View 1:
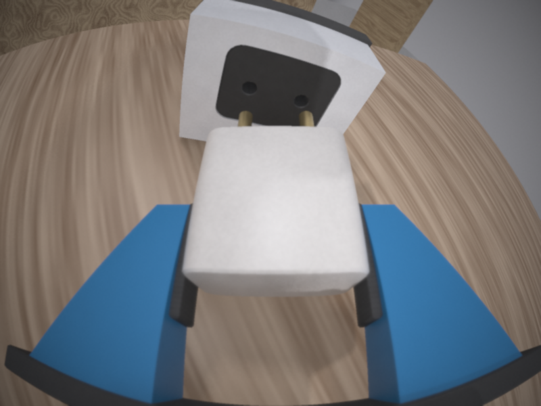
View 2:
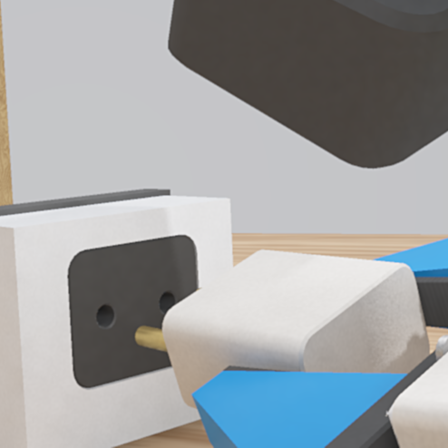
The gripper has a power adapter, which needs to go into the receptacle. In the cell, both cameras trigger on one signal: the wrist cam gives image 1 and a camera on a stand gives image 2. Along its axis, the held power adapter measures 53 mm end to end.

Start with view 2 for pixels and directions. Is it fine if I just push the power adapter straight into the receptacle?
No. Roll the power adapter 17.6 degrees clockwise, as seen from its tail end. Then push it straight in.
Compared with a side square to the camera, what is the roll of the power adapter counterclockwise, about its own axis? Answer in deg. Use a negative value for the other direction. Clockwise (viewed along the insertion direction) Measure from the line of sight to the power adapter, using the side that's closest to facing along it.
35.0
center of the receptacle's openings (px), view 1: [275, 94]
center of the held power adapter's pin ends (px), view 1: [275, 114]
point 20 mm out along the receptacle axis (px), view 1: [275, 133]
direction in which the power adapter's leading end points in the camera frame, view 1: [0.00, -0.85, 0.52]
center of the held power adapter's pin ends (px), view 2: [171, 315]
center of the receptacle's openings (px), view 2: [138, 309]
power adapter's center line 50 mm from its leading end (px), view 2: [356, 350]
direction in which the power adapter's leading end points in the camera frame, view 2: [-0.61, -0.03, 0.80]
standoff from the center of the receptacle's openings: 11.4 mm
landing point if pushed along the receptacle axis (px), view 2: [138, 309]
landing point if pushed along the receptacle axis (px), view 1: [275, 94]
